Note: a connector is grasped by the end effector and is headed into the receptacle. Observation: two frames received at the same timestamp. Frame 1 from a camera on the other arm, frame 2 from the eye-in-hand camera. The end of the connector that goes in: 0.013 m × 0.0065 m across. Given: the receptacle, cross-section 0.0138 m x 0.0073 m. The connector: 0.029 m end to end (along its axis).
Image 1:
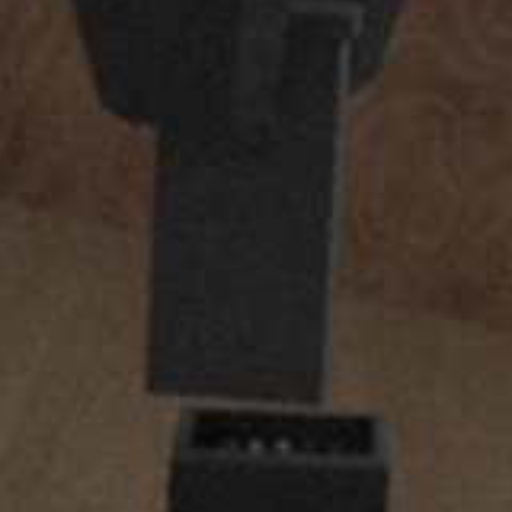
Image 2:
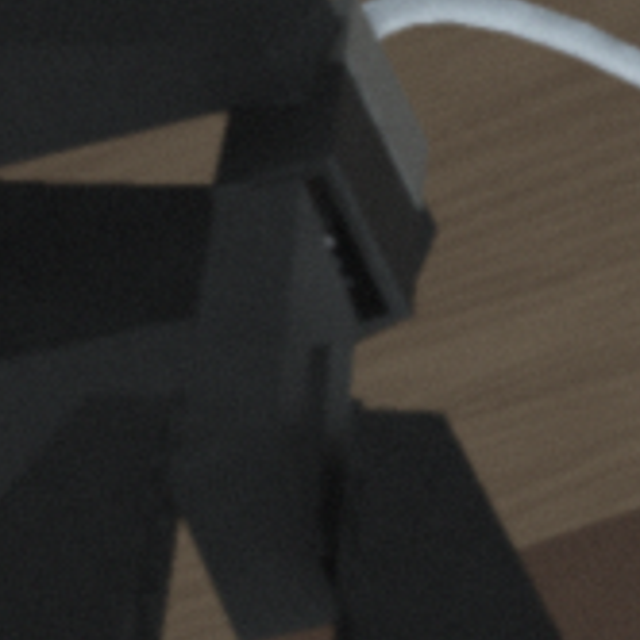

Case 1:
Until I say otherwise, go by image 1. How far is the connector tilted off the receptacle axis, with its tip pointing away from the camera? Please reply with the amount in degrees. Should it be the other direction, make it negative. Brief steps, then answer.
If it were straight, the connector would be seen about 68° from end-on
It's seen about 70° from end-on
Its back end leans 70 - 68 = 2° away from the camera, so its tip points toward the camera
So: -2
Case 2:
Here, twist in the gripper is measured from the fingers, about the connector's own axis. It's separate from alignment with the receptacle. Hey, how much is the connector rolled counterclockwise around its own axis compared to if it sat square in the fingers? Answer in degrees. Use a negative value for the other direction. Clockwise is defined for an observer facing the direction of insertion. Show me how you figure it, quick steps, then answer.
Across its tip, its midline runs from [152, 379] to [325, 393]
Square in the fingers, that would run from [164, 370] to [316, 403]
So it's rolled about 21° counterclockwise
So: 21
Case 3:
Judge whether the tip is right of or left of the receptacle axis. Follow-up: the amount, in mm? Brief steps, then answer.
Tip at [239, 386], receptacle at [283, 432]
Gap along the axis ≈ 3.6 mm
Pushed straight in, it lands at [236, 431]
Its miss has a component of 46.3 px left
Scale that way ≈ 13.37 px/mm
Offset = 46.3 / 13.37 = 3.5 mm
So: left, 3.5 mm
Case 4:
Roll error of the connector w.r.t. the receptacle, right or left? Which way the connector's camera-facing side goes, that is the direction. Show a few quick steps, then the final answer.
Across its tip, its midline runs from [152, 379] to [325, 393]
Matched to the receptacle, that would run from [151, 382] to [326, 390]
So it's rolled about 5° left
So: left
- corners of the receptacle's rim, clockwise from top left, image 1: [195, 408], [374, 417], [374, 456], [186, 448]
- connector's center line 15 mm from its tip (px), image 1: [249, 191]
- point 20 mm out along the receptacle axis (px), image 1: [297, 176]
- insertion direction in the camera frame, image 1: [-0.07, 0.98, 0.17]
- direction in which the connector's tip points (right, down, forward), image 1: [-0.07, 0.99, 0.13]
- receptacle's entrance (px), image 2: [313, 258]
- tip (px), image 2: [286, 255]
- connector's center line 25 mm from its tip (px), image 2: [260, 501]
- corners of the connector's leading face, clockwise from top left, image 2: [215, 195], [302, 174], [356, 313], [272, 333]
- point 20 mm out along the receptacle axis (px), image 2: [285, 448]
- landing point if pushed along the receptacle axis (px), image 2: [291, 224]
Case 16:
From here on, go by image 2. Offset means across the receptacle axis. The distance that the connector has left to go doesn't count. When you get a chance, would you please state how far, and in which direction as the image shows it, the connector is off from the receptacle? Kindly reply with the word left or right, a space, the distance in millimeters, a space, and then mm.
left 1.9 mm
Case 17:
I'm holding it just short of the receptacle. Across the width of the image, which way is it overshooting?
To the left.
